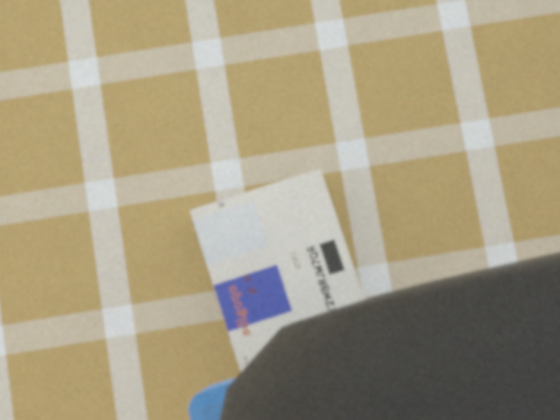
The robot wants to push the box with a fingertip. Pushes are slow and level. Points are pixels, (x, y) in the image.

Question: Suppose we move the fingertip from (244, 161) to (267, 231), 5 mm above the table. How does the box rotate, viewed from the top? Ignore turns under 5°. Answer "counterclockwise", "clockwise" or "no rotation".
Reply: no rotation
